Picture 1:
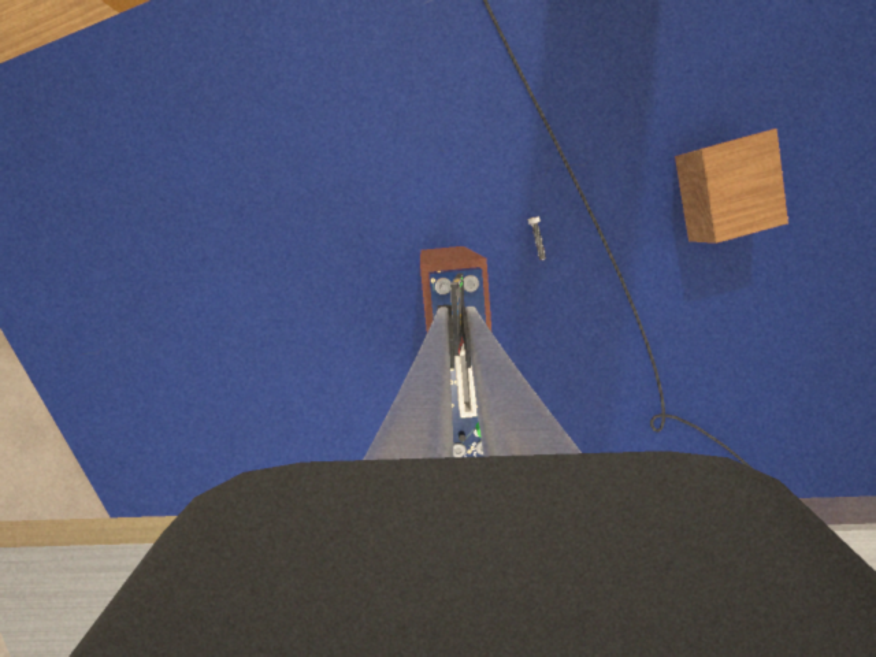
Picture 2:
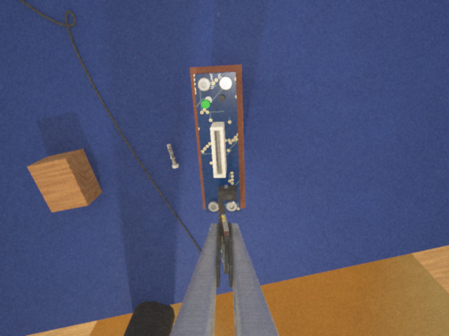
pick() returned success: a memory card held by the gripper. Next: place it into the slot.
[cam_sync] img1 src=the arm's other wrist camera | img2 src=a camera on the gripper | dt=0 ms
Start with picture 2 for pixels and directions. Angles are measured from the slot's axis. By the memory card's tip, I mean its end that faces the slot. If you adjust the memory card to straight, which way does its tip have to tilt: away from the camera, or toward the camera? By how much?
Toward the camera, 1.6 degrees
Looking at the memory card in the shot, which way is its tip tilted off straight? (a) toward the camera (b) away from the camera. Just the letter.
b
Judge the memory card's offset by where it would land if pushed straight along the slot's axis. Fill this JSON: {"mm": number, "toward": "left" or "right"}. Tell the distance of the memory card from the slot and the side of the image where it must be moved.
{"mm": 6.1, "toward": "left"}
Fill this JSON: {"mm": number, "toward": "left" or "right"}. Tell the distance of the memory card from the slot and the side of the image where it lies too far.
{"mm": 6.1, "toward": "right"}
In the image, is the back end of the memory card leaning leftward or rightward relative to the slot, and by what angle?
Rightward, 8.2°
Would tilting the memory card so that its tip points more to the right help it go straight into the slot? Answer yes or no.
yes
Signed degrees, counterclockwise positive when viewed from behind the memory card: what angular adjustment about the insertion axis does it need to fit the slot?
+2.9
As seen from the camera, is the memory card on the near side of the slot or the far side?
far
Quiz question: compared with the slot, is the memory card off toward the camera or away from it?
Away from it
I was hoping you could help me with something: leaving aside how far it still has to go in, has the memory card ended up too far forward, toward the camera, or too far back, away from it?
back
